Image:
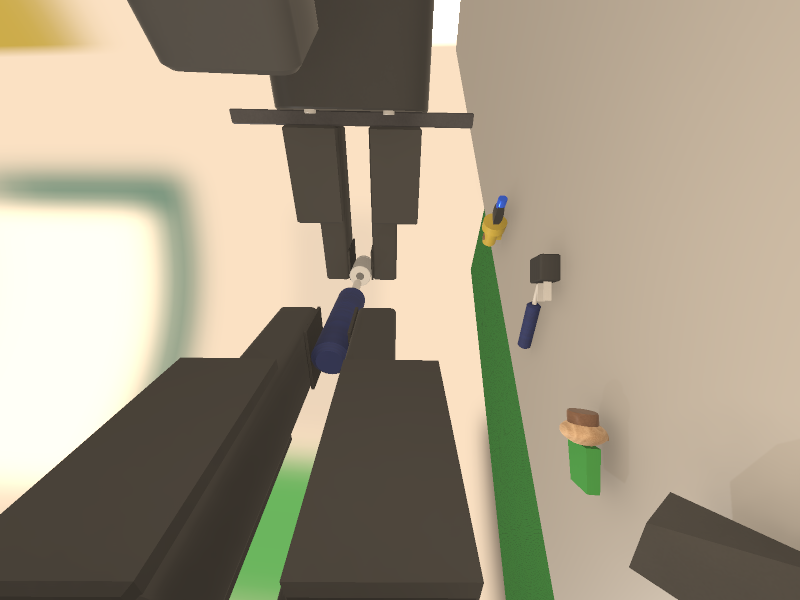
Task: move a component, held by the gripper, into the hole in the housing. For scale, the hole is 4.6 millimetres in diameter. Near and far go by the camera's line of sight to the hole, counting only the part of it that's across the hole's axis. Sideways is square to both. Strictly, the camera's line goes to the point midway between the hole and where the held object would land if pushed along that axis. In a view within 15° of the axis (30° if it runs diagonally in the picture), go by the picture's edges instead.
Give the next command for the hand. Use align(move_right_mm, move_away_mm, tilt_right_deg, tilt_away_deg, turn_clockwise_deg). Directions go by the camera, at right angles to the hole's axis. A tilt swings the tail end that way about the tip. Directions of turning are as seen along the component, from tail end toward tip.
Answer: align(0.0, 0.0, 0, 0, 0)
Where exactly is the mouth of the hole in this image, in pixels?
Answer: (360, 276)
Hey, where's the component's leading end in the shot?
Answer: (359, 279)
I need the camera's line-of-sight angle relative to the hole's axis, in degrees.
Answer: 21.2
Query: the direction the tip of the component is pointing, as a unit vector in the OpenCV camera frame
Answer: [0.00, -0.42, 0.91]
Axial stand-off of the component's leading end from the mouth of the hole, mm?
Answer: 5 mm
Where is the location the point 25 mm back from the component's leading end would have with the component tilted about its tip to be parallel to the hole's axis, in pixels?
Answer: (352, 297)
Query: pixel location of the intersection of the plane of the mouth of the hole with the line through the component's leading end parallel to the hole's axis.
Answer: (360, 276)
